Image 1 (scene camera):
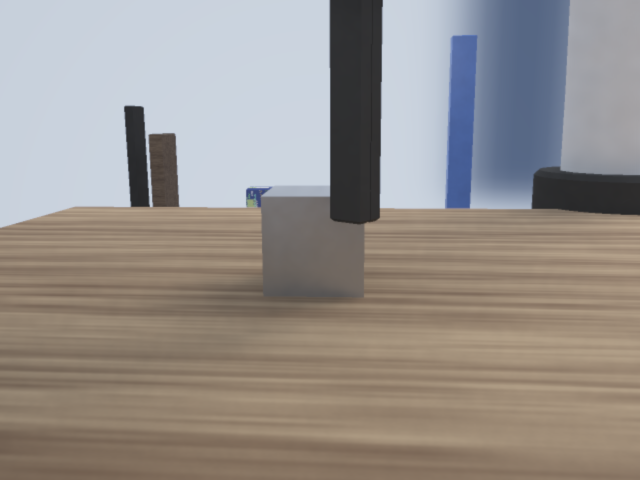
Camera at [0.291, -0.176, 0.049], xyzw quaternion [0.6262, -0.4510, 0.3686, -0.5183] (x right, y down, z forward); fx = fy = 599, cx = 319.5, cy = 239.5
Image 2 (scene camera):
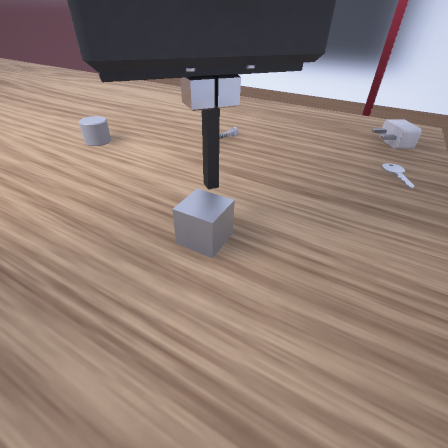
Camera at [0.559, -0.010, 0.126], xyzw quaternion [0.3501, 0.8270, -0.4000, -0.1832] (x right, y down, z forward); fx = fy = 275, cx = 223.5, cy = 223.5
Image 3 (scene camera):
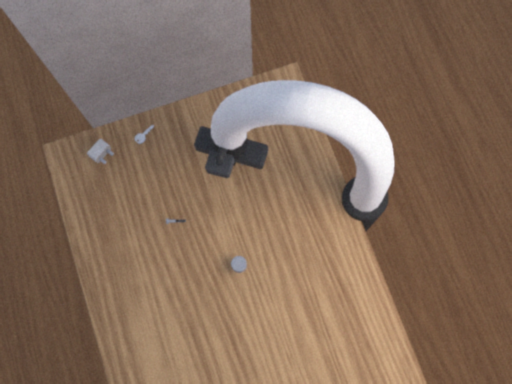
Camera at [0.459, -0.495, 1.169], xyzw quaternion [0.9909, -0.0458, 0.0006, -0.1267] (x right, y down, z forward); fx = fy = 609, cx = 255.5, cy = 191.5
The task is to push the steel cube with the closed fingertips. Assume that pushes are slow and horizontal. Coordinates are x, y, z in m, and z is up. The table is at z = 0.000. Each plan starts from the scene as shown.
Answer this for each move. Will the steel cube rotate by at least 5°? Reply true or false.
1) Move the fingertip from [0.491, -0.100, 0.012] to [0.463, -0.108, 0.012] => true
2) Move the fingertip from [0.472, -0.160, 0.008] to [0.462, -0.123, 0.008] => false
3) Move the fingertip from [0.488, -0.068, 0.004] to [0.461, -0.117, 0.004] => false
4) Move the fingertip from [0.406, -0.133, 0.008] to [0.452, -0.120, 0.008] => false
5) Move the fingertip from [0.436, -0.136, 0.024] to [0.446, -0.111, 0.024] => true
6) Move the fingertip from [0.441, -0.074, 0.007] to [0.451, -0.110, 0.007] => true
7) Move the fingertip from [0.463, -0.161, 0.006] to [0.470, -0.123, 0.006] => true
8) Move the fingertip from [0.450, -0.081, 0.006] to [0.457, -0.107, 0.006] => false
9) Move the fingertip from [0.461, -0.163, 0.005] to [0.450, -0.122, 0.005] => true
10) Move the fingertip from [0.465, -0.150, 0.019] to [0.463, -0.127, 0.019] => false
